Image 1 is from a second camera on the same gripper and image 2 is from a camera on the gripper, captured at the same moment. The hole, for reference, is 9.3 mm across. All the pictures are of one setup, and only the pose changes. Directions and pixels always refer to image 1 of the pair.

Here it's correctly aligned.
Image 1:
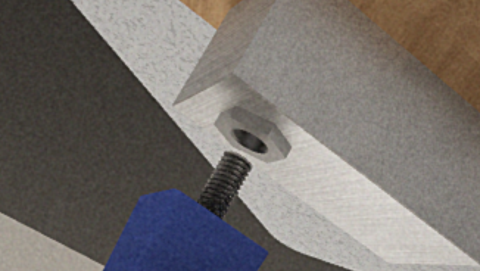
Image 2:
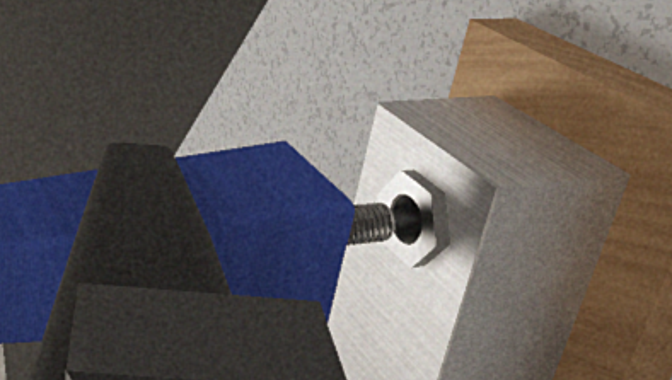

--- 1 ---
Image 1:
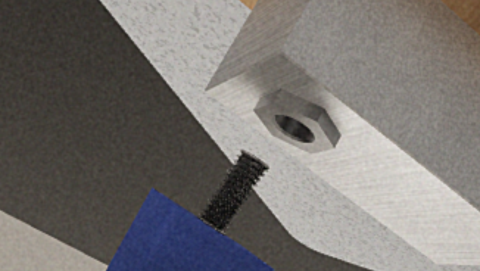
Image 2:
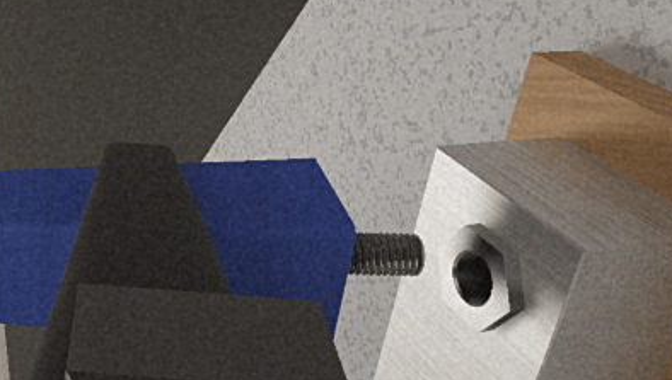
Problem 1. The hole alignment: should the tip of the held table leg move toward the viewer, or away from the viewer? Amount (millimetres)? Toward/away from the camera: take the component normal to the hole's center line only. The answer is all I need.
5.2 mm toward
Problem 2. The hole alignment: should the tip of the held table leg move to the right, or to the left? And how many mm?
3.9 mm right
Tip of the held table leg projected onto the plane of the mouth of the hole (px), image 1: (272, 128)
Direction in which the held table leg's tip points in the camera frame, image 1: [0.55, -0.83, -0.09]

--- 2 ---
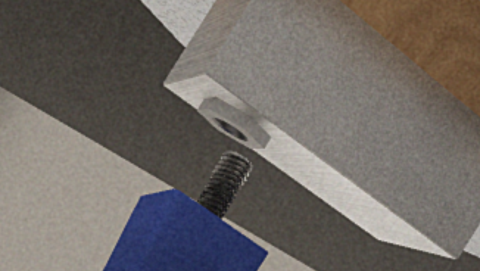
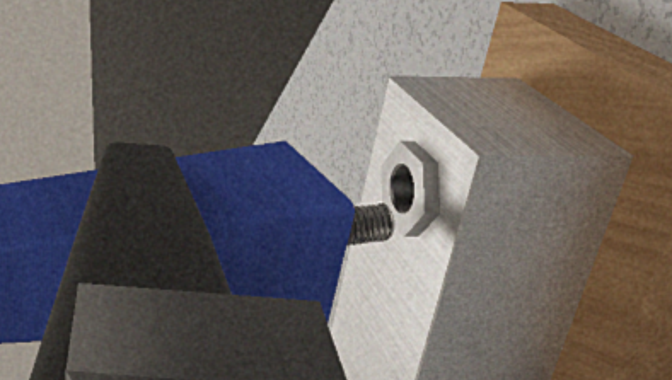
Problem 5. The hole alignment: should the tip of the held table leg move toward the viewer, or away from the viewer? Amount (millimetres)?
4.4 mm away
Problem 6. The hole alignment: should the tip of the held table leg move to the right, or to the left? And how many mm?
5.6 mm left
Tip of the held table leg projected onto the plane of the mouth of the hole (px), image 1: (251, 138)
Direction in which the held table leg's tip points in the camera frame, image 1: [0.49, -0.86, 0.16]

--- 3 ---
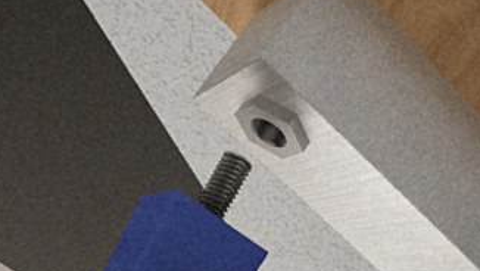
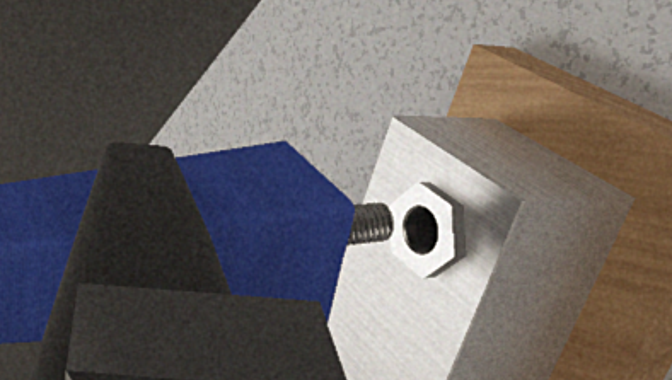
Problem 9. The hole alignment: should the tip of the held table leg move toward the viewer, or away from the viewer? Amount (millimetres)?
0.3 mm away
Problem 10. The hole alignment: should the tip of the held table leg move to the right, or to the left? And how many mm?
2.1 mm right
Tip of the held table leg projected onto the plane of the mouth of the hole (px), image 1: (261, 127)
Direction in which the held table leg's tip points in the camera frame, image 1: [0.49, -0.86, 0.16]
